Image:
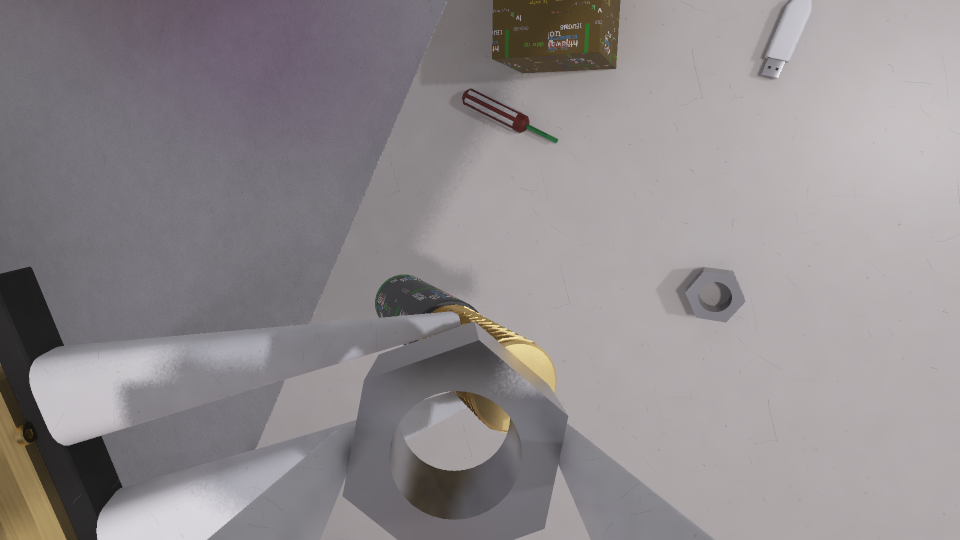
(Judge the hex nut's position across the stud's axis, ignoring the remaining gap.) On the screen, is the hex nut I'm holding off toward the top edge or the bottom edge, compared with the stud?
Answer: bottom
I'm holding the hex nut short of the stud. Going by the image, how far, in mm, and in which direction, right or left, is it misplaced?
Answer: 18 mm, left
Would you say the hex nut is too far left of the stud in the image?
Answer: Yes
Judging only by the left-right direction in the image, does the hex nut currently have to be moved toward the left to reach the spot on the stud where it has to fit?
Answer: No
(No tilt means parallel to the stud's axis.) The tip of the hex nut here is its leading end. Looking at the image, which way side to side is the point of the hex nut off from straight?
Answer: Right
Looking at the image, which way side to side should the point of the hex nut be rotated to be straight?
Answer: Left
